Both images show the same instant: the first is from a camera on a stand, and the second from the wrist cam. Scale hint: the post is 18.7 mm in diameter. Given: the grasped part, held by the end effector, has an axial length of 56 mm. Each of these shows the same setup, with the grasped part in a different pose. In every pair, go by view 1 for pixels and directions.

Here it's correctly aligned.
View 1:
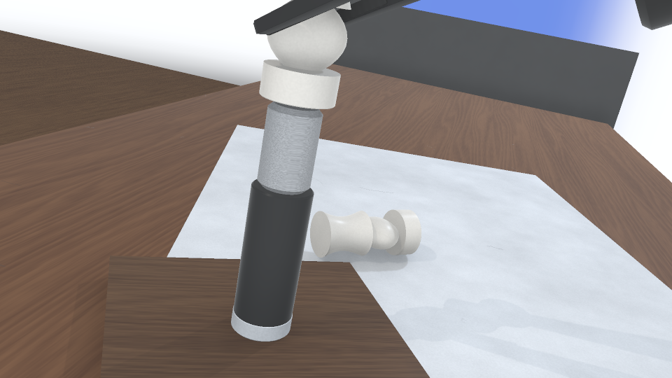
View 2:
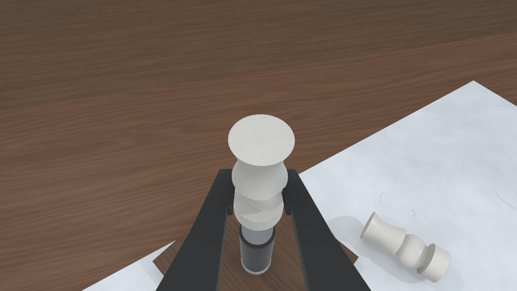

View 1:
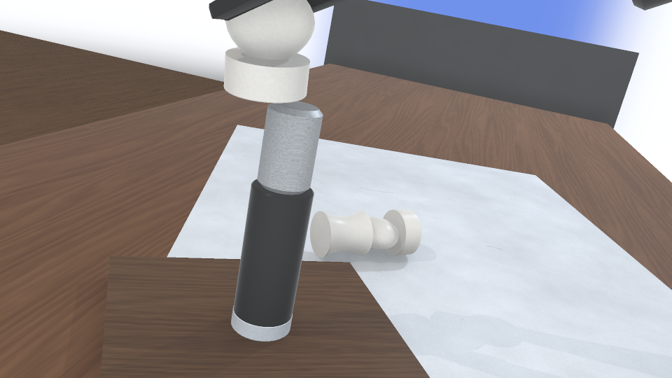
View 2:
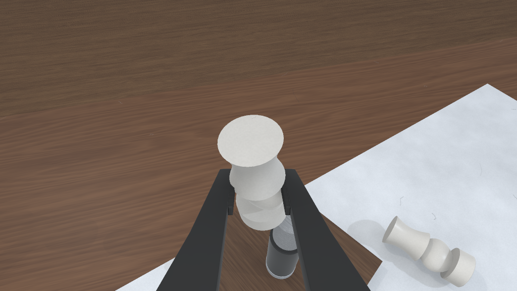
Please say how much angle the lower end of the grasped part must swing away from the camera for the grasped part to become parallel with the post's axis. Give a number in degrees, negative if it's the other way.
-6
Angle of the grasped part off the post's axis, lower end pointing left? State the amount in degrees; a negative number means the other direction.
-3
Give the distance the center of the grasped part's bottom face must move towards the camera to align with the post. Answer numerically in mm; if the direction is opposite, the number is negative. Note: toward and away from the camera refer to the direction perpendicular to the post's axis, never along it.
-12

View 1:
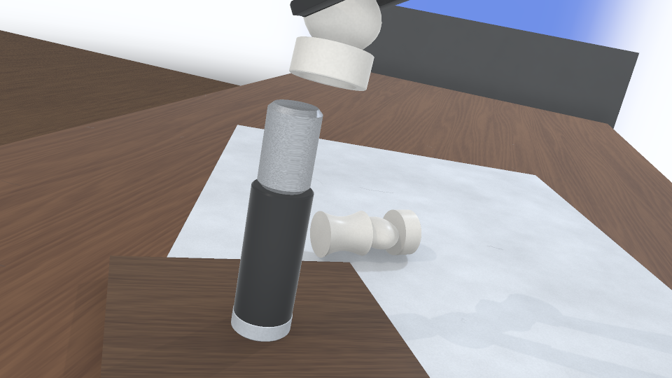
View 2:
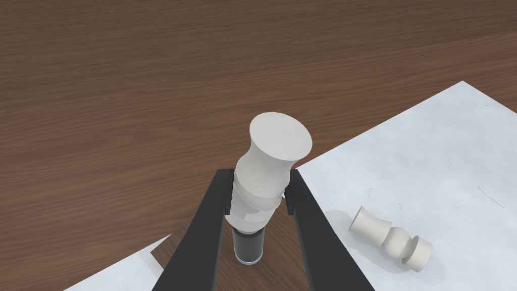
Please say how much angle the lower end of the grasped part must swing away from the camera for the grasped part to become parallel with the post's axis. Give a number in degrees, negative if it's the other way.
14
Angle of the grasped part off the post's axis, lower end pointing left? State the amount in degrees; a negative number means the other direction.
4
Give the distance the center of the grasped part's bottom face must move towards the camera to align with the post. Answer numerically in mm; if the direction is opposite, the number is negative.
-5

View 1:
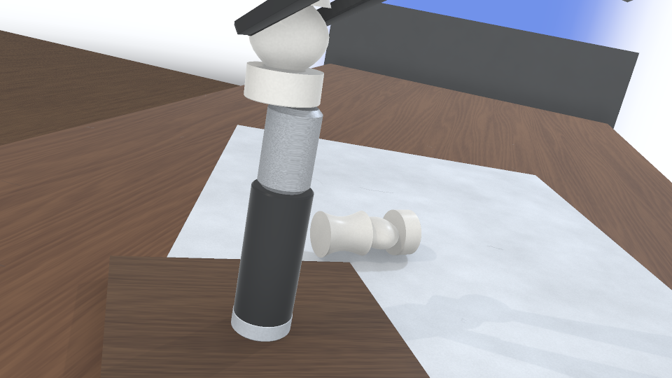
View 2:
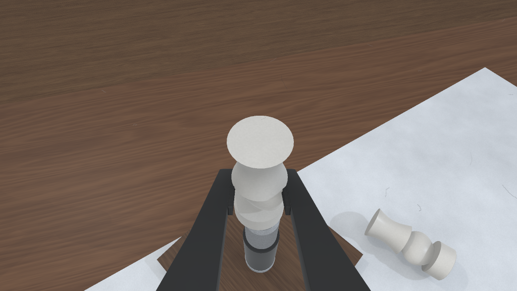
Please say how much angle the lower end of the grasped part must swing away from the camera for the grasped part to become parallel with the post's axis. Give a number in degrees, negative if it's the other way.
1
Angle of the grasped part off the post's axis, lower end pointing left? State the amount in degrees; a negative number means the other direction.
-2
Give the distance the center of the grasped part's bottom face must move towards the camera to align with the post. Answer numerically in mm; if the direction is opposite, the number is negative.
1

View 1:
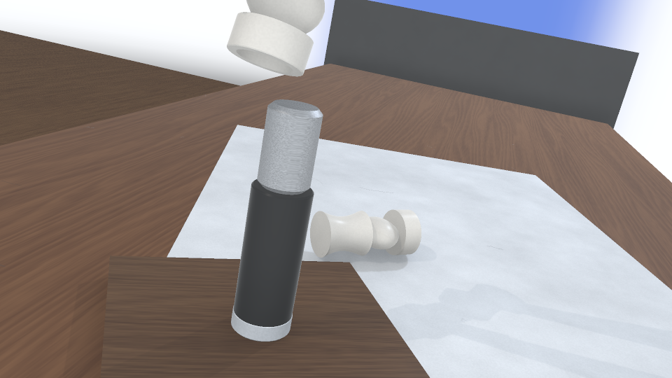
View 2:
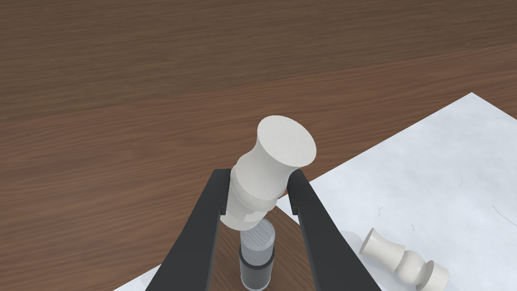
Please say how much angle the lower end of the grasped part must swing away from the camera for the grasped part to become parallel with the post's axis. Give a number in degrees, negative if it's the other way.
19
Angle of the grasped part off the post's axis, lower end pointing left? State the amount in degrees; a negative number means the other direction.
10
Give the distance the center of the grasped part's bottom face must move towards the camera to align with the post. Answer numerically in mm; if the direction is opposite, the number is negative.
-4

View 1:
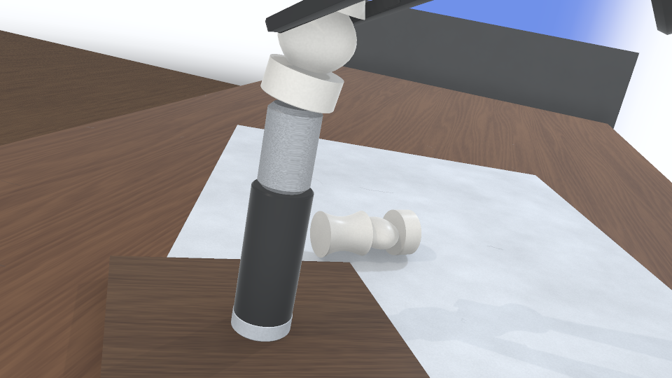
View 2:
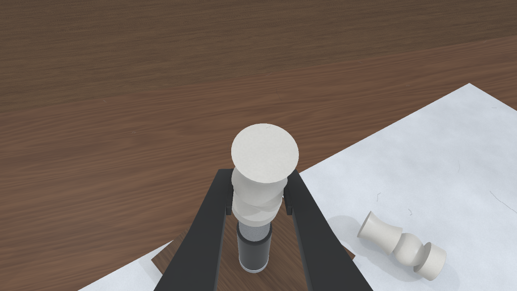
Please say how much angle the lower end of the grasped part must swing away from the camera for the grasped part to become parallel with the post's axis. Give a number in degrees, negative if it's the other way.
-2
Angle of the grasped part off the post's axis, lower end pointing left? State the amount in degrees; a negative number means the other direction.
9
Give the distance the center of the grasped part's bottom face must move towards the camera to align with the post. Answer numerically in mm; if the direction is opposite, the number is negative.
0
